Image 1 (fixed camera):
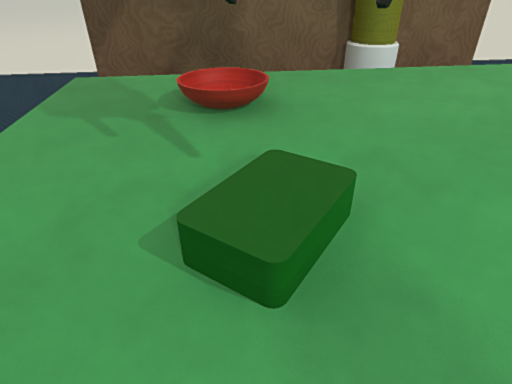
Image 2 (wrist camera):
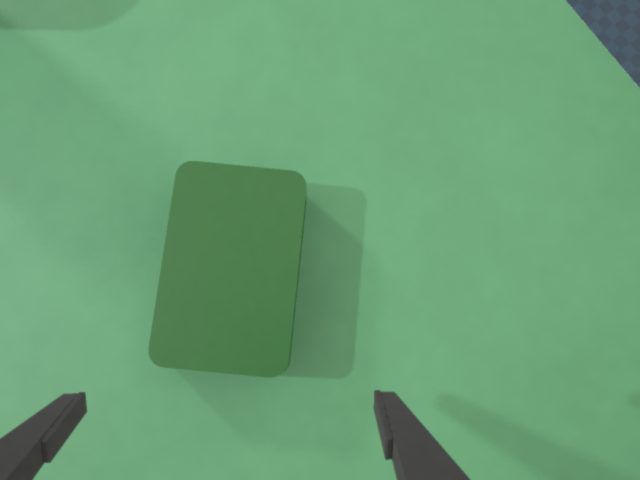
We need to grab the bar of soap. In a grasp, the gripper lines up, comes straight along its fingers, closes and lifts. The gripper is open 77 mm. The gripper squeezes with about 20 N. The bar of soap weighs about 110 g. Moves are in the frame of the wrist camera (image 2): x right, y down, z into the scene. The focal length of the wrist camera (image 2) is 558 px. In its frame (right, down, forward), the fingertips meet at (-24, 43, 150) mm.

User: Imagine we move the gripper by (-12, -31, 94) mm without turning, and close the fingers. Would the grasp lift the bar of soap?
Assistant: Yes.
